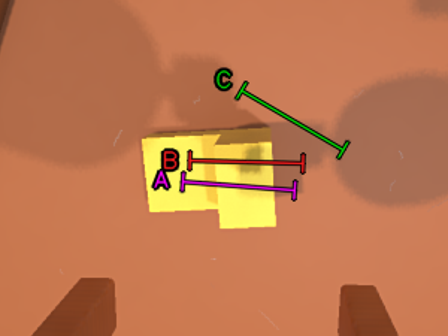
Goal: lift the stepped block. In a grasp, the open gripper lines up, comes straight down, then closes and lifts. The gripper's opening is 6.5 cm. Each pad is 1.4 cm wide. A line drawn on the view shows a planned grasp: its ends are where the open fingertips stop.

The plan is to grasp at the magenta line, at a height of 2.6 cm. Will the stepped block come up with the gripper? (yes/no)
yes
